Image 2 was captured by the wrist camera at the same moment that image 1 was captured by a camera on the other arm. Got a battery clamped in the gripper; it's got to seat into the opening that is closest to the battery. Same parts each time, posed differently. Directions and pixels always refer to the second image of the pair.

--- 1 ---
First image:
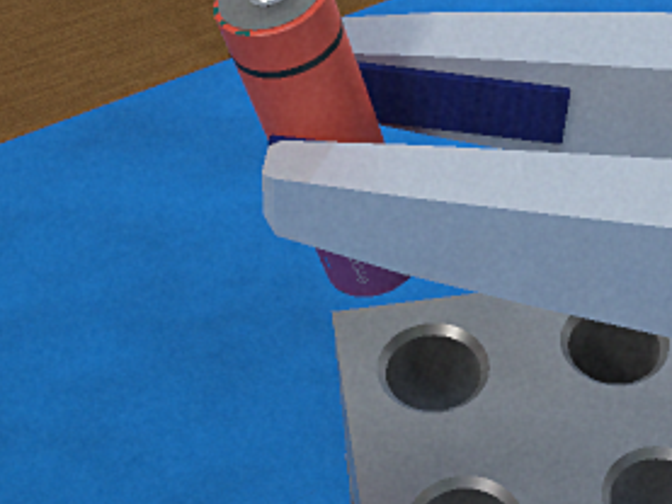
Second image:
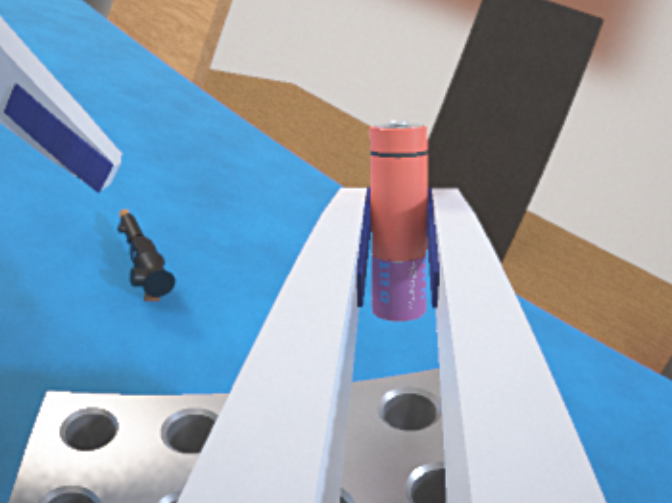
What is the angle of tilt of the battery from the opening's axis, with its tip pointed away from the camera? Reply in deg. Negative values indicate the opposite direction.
-12
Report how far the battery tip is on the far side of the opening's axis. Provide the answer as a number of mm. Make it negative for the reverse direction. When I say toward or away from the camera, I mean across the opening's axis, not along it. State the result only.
+7.7
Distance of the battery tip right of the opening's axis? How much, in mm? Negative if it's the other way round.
-3.8
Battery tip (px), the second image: (398, 311)
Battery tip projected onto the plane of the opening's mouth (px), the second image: (397, 390)

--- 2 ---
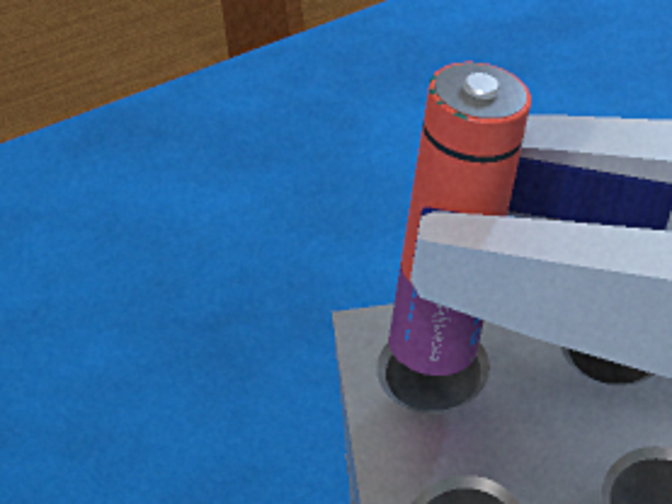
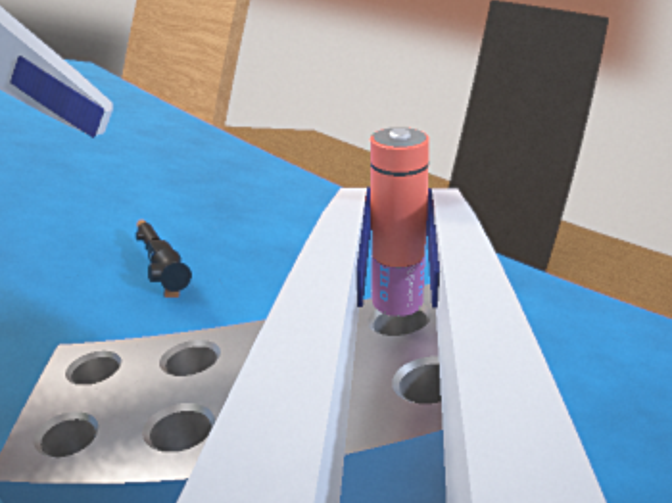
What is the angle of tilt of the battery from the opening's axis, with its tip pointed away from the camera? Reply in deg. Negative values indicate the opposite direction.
+8
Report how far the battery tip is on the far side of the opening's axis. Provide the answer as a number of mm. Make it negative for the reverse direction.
0.0
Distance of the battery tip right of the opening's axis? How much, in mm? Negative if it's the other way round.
+0.2
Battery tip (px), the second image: (397, 301)
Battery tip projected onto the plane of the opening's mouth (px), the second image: (400, 317)
